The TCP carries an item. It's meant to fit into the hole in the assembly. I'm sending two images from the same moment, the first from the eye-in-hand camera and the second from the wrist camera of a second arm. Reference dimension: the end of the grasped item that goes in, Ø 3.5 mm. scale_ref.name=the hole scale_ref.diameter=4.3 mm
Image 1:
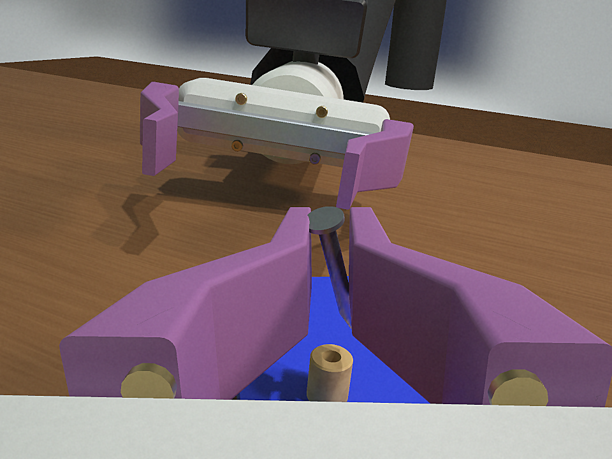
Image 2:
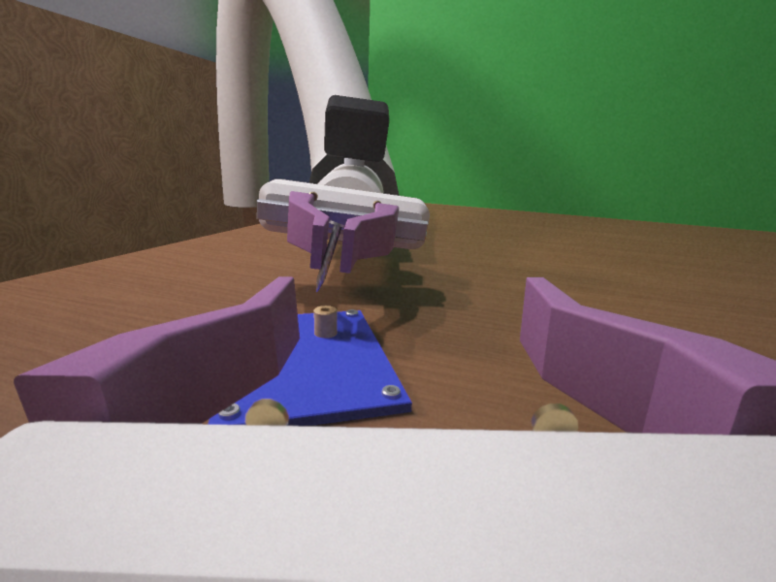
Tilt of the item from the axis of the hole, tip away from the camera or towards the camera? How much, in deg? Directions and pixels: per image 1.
14 degrees away
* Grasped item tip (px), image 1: (351, 327)
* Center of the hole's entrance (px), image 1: (331, 356)
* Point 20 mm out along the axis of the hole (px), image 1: (340, 278)
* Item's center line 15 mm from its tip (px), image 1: (338, 276)
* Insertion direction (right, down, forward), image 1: [-0.07, 0.92, 0.39]
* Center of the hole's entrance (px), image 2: (325, 309)
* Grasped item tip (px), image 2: (316, 291)
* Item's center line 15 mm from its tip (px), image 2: (327, 257)
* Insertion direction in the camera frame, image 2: [-0.04, 0.94, 0.32]
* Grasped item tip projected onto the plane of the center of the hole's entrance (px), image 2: (317, 309)
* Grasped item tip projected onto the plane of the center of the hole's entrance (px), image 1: (347, 357)
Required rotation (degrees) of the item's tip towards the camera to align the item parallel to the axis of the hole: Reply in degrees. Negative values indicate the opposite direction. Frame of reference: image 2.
-10
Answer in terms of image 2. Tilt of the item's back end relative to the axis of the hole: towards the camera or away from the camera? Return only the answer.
Away
